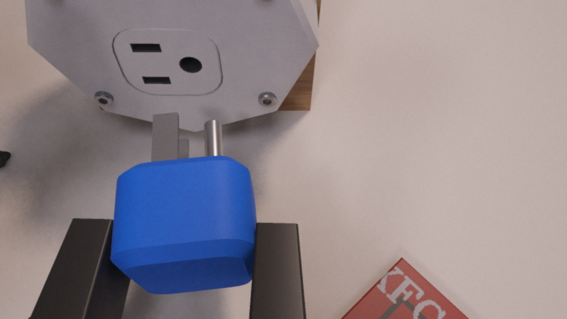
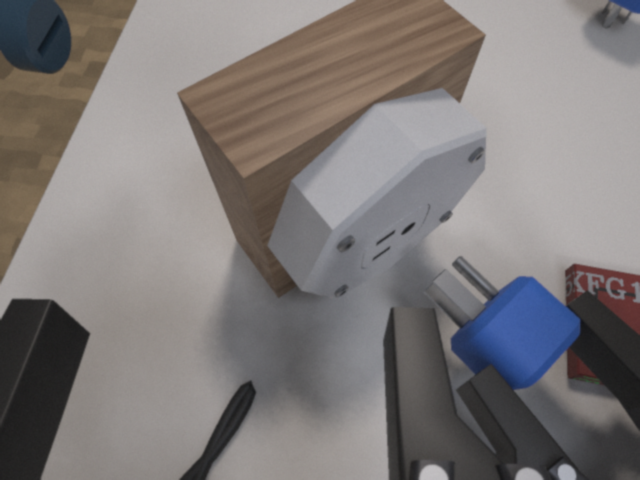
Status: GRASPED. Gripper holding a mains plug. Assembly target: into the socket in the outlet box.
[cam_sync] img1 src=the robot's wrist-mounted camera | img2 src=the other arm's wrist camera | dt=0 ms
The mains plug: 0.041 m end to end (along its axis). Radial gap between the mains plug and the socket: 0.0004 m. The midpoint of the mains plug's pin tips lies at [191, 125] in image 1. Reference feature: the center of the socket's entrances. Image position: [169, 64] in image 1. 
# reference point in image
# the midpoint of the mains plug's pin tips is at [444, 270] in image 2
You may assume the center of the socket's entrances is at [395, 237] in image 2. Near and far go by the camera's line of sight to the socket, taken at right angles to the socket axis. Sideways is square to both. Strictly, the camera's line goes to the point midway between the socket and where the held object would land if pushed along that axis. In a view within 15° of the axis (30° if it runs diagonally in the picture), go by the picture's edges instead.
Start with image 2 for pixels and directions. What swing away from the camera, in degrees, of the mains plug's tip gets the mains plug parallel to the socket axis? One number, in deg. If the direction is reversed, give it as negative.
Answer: +5.8
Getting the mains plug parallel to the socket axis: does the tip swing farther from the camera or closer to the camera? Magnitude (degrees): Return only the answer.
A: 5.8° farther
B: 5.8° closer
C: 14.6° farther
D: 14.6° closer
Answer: A
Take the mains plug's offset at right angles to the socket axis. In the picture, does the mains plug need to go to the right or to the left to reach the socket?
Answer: It needs to go to the left.
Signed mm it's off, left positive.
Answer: -5 mm
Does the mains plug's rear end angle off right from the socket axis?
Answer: Yes
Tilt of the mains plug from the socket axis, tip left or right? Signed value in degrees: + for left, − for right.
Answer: +3.9
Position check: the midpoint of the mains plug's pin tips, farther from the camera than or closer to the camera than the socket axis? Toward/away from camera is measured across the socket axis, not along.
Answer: Farther
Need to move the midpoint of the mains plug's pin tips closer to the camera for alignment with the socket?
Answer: Yes
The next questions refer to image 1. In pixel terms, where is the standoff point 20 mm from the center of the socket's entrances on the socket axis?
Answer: [159, 121]
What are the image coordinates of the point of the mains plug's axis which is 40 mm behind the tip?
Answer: [192, 273]
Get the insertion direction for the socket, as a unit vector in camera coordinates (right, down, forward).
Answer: [0.00, -0.84, 0.54]
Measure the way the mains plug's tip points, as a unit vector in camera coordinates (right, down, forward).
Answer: [-0.11, -0.87, 0.48]
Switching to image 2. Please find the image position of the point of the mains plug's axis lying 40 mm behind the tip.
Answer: [537, 360]
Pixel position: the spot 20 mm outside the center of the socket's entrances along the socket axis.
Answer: [434, 282]
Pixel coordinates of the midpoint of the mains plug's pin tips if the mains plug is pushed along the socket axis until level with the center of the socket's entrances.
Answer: [409, 232]
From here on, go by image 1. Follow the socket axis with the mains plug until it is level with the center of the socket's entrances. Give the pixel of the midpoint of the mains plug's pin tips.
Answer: [197, 75]
